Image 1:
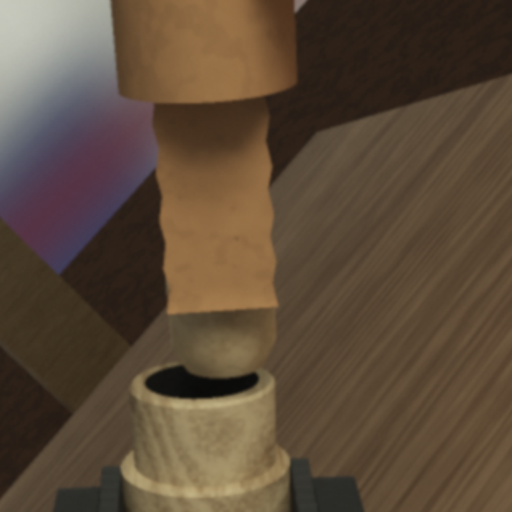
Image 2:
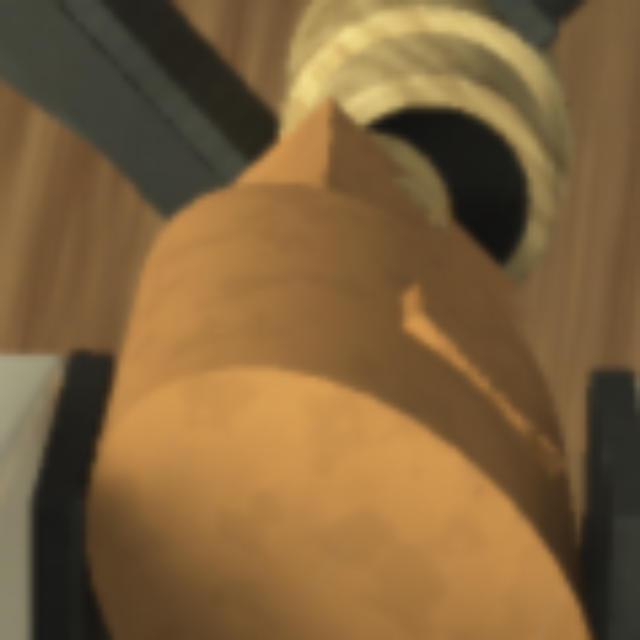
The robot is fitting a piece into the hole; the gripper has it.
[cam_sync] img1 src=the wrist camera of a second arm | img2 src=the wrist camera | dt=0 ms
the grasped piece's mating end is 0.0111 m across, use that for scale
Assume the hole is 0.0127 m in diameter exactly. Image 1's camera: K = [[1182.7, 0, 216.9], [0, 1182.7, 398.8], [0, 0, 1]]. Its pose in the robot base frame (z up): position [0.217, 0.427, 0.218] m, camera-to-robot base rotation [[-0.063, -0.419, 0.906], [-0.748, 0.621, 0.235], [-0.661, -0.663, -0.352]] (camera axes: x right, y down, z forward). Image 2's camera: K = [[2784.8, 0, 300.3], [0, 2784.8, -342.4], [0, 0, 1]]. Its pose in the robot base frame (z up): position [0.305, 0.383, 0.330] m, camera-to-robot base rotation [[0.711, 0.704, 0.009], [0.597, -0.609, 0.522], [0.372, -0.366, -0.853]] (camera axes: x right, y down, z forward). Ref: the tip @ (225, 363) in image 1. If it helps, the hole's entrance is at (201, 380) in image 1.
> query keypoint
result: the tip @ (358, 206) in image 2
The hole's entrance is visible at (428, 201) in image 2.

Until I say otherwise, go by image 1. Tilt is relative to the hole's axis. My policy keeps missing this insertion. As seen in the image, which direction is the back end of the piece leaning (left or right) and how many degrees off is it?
Left, 2 degrees

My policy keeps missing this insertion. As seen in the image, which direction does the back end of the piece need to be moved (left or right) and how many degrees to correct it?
Right, 2 degrees

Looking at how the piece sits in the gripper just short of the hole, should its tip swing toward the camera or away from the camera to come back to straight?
Its tip should swing 2° toward the camera.

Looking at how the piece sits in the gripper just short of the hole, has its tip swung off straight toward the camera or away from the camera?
Its tip has swung 2° away from the camera.

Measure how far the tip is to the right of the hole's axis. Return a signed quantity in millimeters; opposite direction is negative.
3

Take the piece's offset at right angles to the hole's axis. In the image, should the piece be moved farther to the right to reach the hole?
No

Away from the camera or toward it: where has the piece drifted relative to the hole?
Toward it

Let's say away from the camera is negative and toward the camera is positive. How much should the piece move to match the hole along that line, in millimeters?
-3 mm
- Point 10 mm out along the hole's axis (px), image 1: (198, 291)
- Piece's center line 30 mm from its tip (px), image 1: (206, 72)
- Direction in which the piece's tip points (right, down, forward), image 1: [0.06, 0.93, 0.37]
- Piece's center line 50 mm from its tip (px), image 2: (345, 588)
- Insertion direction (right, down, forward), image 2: [0.03, -0.17, 0.98]
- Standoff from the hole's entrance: 3 mm
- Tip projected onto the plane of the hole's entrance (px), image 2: (358, 189)
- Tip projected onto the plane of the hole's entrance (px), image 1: (226, 389)
